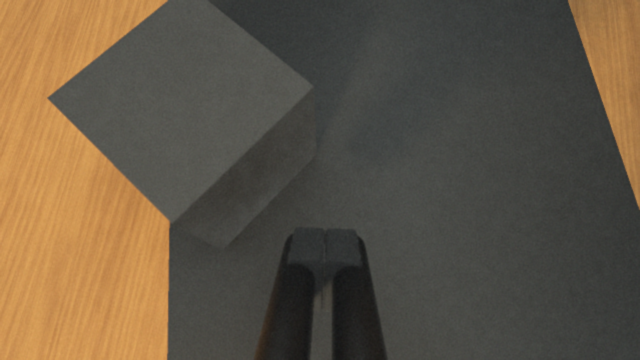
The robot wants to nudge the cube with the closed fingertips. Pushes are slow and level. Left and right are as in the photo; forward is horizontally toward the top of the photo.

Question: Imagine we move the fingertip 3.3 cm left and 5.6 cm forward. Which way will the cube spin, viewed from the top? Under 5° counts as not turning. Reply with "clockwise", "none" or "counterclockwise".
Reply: counterclockwise

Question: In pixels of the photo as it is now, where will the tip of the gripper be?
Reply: [235, 101]

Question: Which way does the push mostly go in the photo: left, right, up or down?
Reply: up
